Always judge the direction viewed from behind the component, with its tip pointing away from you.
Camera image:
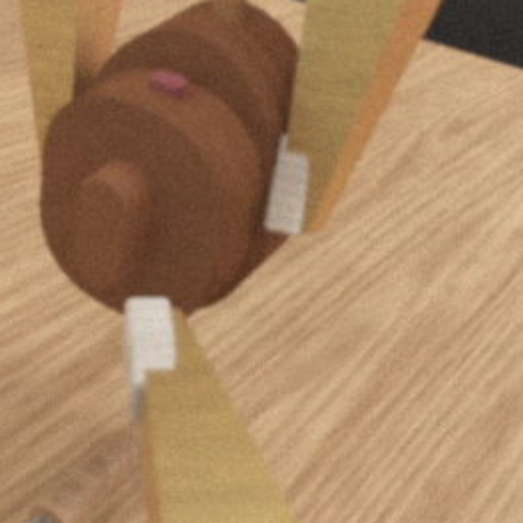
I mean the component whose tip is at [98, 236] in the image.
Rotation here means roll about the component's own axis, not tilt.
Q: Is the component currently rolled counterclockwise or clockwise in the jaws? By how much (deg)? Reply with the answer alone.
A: 14 degrees counterclockwise
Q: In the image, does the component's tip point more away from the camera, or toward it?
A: toward
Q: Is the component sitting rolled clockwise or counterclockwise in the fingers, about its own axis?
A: counterclockwise
